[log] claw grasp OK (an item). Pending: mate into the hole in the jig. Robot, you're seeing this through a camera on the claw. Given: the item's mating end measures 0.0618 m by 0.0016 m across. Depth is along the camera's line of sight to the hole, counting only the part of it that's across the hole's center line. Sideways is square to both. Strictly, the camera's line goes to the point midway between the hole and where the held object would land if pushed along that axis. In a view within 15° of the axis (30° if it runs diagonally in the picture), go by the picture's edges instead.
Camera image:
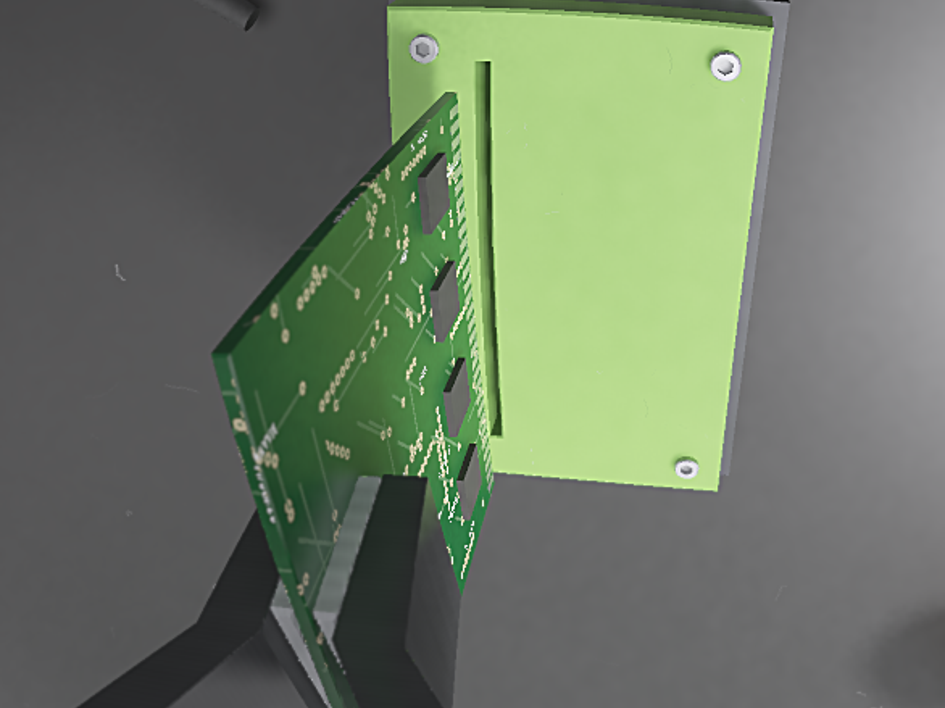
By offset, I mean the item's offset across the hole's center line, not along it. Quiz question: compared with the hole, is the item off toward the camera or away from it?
Away from it

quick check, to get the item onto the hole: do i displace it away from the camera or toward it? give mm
toward the camera, 1.5 mm

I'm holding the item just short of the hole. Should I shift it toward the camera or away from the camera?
I should shift it toward the camera.

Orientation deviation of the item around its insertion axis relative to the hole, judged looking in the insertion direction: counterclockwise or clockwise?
counterclockwise

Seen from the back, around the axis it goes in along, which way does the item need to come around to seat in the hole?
Clockwise

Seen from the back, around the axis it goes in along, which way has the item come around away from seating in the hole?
Counterclockwise

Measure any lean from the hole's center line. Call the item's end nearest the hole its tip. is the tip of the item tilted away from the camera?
yes

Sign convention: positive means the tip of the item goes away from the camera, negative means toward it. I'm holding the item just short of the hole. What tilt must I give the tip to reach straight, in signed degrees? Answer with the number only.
-2
